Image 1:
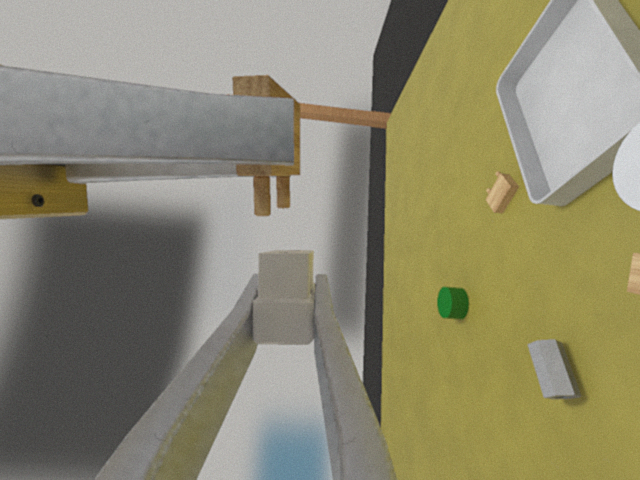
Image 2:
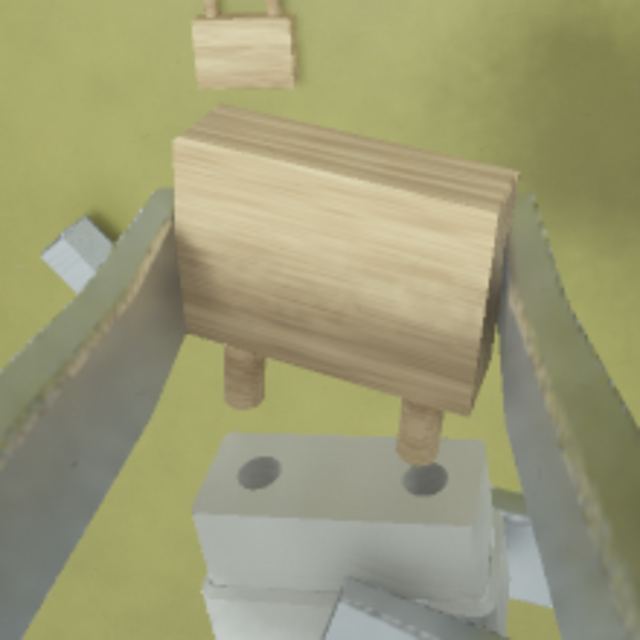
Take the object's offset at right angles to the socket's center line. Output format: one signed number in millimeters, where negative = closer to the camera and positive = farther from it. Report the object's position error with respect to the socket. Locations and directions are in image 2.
-6

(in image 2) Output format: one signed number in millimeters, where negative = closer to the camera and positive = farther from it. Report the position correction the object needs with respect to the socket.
6

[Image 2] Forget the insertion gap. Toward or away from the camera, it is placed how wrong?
Too much toward the camera

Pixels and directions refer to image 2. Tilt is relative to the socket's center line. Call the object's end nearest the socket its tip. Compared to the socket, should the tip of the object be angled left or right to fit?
Right.

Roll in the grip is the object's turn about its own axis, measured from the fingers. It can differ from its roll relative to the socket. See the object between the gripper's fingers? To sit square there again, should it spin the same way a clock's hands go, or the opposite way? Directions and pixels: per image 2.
It should spin the opposite way to a clock's hands, by 16°.

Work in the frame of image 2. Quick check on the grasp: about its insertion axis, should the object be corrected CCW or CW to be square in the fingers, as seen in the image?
CCW

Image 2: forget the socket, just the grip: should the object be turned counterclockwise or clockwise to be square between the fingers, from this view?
counterclockwise

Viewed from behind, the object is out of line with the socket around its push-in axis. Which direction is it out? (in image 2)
Clockwise

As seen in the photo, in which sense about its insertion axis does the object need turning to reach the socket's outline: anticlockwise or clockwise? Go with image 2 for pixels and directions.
anticlockwise

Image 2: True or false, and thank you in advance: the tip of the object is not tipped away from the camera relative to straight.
False

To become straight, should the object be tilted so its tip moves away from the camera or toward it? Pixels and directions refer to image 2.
It should be tilted so its tip moves toward the camera.
